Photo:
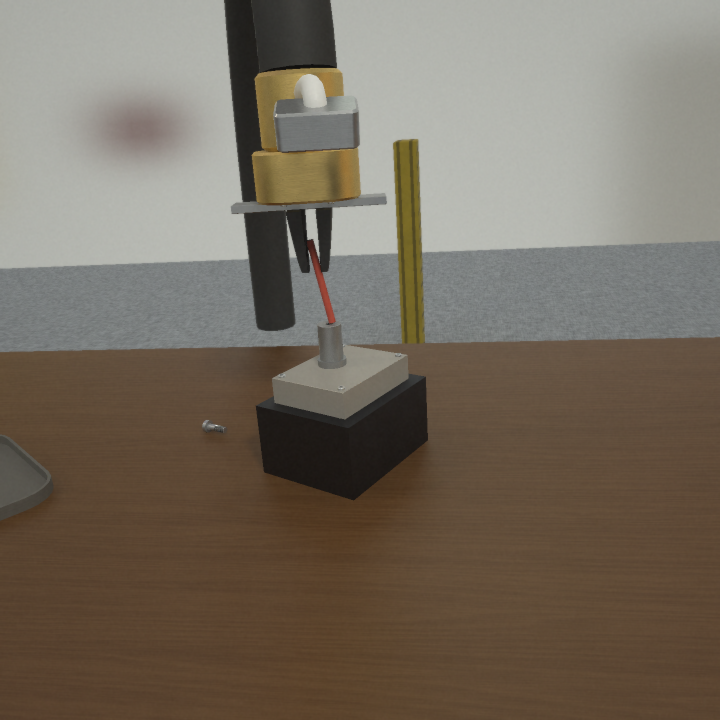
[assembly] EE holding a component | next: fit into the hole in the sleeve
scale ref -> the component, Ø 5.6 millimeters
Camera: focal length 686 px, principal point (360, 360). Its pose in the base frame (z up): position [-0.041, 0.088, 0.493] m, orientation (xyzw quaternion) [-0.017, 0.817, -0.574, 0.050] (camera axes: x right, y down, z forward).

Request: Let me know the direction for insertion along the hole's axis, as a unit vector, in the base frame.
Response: [0.00, 0.00, -1.00]
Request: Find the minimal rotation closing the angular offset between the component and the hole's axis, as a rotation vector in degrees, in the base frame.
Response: [-3, -11, 0]
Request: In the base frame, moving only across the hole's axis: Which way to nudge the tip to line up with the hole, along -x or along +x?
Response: +x
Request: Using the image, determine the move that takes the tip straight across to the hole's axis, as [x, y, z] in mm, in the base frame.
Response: [2.8, 0.2, 0.0]
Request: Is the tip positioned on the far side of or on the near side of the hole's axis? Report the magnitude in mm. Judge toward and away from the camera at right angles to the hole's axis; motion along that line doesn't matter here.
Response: Can't tell exactly from this view: probably between 3.0 mm to the near side and 9.0 mm to the far side. A closer look or another angle would help.
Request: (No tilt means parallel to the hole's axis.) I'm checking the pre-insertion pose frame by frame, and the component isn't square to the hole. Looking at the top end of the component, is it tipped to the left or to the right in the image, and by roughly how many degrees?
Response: To the left, about 11°
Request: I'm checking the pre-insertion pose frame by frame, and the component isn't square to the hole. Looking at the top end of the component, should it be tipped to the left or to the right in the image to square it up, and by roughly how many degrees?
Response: To the right, about 11°
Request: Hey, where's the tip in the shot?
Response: (332, 322)
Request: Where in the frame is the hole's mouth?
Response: (329, 323)
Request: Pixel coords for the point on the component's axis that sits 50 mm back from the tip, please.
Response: (315, 261)
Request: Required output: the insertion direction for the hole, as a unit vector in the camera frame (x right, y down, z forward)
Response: [0.06, 0.94, 0.34]
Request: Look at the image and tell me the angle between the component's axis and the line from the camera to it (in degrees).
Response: 79°
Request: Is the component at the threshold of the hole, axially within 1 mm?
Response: yes
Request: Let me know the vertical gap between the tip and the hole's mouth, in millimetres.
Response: 0.7 mm
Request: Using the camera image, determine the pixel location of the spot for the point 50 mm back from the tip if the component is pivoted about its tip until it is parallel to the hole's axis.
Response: (327, 260)
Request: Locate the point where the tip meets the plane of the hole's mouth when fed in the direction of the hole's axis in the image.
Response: (332, 323)
